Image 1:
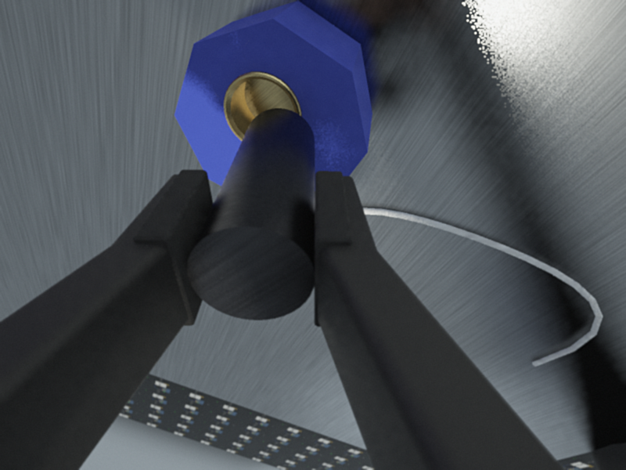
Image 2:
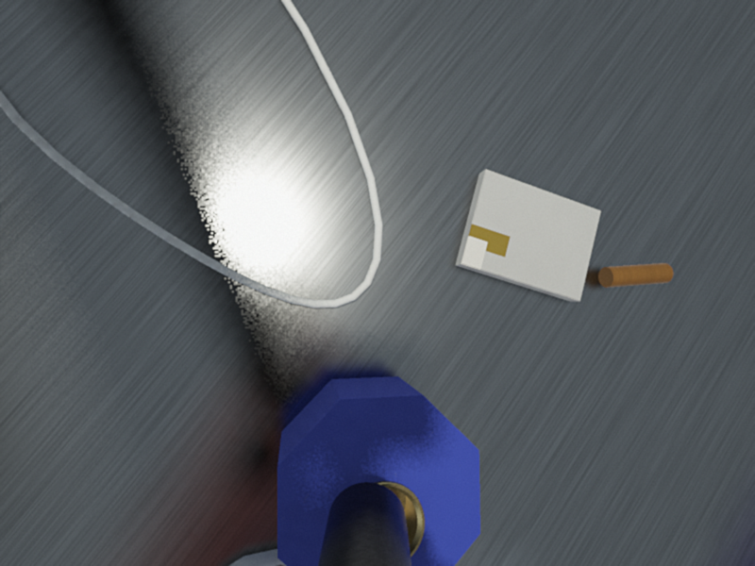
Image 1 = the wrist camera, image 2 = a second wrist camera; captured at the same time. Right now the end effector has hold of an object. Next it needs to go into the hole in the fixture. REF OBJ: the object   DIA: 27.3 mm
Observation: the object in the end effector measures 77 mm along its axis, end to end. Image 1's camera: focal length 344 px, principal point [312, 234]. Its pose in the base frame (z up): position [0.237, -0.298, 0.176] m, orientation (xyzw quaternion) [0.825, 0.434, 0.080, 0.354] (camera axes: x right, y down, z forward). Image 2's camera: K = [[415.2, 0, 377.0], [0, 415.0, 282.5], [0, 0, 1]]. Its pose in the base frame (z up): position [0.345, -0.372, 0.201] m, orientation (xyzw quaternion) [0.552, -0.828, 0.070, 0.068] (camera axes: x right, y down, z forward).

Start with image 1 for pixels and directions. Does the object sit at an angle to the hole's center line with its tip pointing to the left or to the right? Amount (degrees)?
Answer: 10° left
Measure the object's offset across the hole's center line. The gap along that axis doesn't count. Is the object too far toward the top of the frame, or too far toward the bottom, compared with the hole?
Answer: Too far toward the bottom
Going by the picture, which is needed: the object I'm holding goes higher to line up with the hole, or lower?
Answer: higher
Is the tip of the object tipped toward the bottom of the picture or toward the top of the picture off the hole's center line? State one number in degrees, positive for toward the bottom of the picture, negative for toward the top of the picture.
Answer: 5
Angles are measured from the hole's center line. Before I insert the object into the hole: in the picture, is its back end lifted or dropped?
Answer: Lifted
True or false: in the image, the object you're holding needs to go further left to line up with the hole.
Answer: True
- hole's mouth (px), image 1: [261, 115]
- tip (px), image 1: [280, 143]
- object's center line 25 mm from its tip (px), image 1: [274, 171]
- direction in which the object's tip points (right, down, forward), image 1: [0.00, -0.59, 0.81]
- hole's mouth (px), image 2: [383, 527]
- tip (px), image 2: [367, 521]
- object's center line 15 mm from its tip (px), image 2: [365, 548]
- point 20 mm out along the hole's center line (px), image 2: [396, 559]
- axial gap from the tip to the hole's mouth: 10.9 mm
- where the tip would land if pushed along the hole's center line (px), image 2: [362, 506]
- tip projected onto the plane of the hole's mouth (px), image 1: [286, 131]
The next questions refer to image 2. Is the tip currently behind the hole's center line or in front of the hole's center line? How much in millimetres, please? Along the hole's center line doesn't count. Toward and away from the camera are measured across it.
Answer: 10.9 mm in front
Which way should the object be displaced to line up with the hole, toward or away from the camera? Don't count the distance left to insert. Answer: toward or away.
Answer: away
